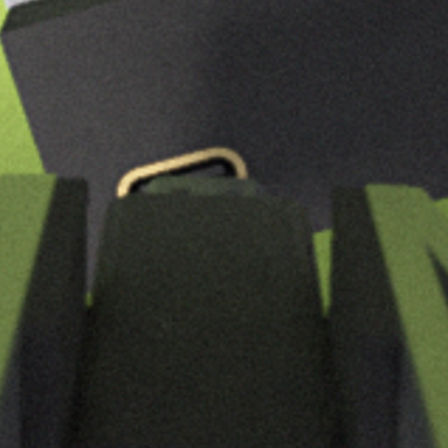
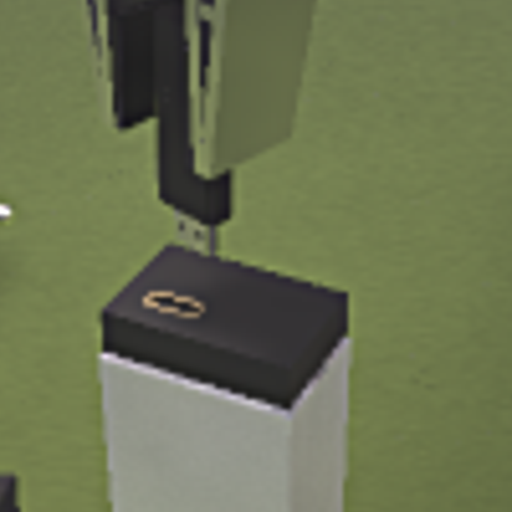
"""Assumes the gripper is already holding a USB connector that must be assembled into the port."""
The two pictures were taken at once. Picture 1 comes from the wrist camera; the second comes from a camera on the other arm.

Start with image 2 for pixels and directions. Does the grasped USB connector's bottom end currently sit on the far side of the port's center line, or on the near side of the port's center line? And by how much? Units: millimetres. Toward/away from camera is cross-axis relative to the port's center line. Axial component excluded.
1.0 mm to the far side
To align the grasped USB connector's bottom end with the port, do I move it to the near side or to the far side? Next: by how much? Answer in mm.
1.0 mm to the near side
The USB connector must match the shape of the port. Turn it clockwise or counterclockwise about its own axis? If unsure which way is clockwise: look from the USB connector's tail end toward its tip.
counterclockwise
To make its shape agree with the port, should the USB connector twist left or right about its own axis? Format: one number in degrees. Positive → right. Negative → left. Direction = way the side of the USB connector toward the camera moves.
18.4
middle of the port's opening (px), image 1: (181, 184)
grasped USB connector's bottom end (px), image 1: (206, 192)
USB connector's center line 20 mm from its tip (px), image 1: (206, 318)
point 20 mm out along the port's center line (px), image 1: (177, 295)
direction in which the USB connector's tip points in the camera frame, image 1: [0.07, -0.20, 0.98]
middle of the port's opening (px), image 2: (174, 304)
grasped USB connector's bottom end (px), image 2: (196, 245)
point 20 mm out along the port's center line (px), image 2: (170, 198)
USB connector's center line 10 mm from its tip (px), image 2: (195, 191)
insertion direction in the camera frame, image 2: [-0.01, 0.83, 0.55]
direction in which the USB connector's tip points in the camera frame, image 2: [-0.01, 0.83, 0.55]
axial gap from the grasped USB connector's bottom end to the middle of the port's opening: 10.6 mm
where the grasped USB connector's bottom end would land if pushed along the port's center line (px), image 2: (197, 300)
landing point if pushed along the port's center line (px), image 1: (206, 141)
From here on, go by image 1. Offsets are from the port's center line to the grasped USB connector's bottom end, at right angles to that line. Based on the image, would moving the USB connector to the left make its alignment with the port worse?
No
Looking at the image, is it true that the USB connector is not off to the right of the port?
No
